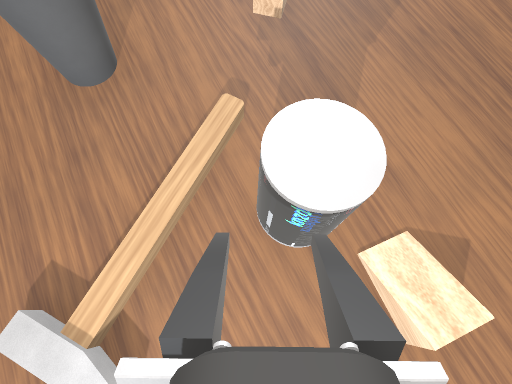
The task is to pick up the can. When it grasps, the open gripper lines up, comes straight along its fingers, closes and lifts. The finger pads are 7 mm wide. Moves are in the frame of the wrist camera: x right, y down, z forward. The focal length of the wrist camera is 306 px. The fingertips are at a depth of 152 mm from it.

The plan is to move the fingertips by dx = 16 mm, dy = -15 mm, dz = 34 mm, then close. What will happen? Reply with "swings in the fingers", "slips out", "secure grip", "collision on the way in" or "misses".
collision on the way in

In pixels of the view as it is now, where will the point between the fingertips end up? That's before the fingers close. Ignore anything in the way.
(293, 205)

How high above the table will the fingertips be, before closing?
92 mm

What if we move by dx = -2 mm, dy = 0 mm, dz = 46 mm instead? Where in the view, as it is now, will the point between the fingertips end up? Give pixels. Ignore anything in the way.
(263, 227)

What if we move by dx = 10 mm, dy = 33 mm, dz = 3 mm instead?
(289, 302)

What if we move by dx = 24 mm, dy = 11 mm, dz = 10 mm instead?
(315, 256)

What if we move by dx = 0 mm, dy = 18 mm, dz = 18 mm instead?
(269, 265)
